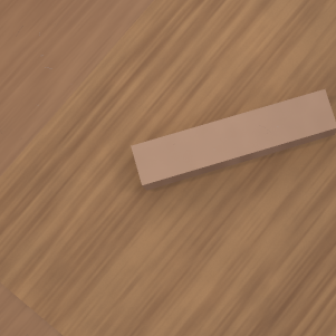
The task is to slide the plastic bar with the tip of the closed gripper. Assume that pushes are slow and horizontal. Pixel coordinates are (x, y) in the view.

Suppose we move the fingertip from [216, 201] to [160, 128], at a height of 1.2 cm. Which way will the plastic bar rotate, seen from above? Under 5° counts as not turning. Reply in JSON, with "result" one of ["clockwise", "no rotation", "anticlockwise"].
{"result": "clockwise"}
